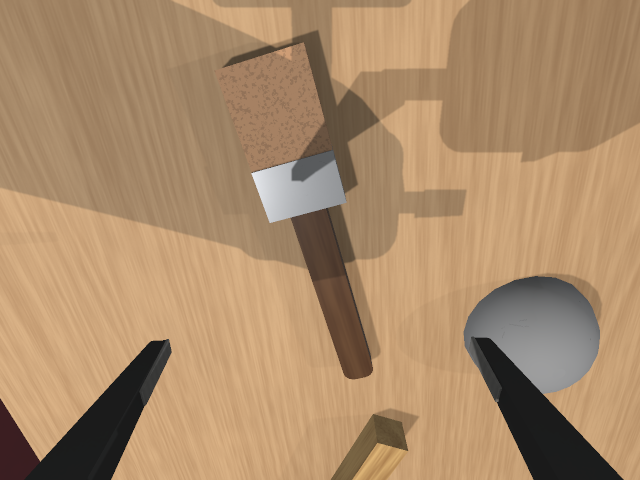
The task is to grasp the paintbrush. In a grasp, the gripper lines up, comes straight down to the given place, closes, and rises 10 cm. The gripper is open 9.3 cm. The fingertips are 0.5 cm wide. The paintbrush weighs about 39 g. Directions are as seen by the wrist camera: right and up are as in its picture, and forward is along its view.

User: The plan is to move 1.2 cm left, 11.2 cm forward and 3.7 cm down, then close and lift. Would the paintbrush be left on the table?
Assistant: No.

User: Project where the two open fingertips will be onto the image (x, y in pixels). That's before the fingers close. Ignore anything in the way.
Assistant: [222, 356] and [378, 355]

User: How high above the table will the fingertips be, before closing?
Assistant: 0.9 cm

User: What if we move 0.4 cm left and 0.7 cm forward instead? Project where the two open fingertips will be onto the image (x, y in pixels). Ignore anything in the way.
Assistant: [167, 338] and [450, 335]

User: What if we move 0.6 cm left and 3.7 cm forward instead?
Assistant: [191, 320] and [421, 318]
